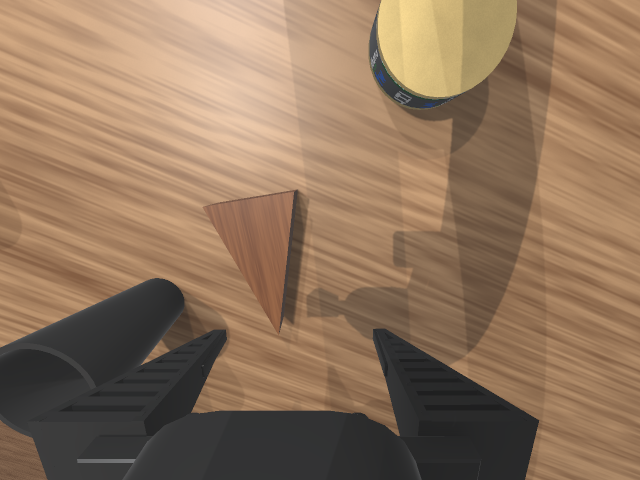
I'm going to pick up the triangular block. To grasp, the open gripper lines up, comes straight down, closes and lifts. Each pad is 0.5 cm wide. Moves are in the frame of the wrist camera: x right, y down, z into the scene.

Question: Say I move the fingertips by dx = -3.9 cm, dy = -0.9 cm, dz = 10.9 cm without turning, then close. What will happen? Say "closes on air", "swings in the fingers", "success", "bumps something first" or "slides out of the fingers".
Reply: success

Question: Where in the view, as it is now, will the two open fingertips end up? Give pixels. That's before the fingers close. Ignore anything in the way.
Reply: (226, 276) and (300, 276)

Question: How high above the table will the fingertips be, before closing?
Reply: 2.0 cm
